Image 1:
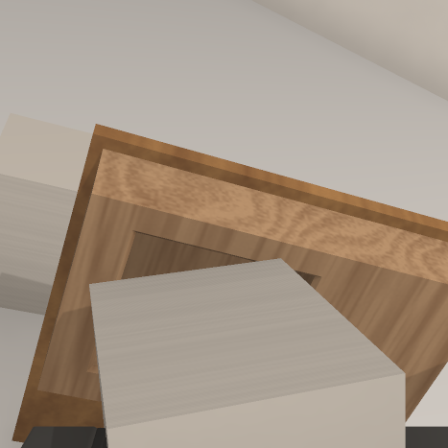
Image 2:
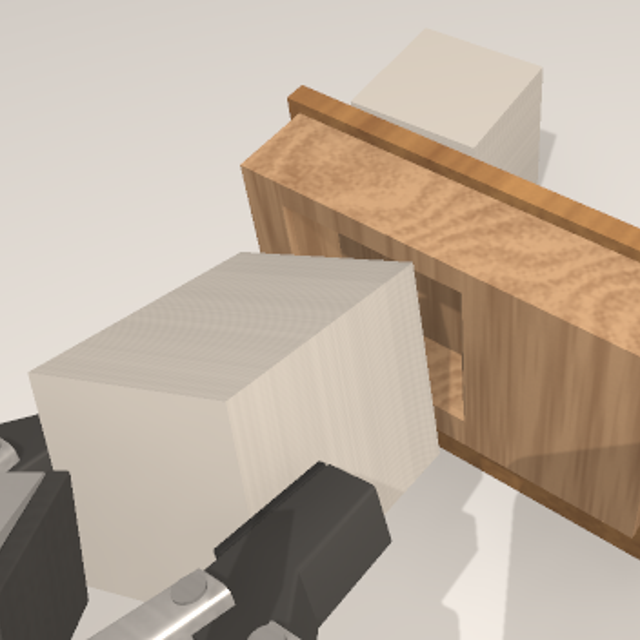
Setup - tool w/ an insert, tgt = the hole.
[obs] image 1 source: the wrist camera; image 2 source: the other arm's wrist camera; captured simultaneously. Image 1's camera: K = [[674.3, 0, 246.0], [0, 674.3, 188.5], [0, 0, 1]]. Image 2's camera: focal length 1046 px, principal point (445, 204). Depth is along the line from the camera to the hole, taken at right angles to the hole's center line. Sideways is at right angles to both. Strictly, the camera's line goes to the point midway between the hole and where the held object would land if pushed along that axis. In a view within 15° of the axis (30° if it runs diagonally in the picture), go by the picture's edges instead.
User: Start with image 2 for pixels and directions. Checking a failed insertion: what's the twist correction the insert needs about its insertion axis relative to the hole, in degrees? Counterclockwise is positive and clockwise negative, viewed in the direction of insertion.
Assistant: -19°
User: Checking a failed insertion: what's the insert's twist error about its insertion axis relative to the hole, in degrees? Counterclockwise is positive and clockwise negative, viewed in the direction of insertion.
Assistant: 19°
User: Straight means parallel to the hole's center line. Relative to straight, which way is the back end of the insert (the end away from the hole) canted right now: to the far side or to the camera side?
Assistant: Camera side
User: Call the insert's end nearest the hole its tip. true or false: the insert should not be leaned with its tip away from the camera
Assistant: true
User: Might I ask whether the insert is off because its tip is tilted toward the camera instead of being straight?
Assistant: No
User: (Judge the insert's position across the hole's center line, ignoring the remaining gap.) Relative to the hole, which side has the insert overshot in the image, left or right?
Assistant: Left
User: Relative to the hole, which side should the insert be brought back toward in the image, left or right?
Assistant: Right
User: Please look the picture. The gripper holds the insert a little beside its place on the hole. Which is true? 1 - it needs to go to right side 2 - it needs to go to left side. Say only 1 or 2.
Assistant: 1
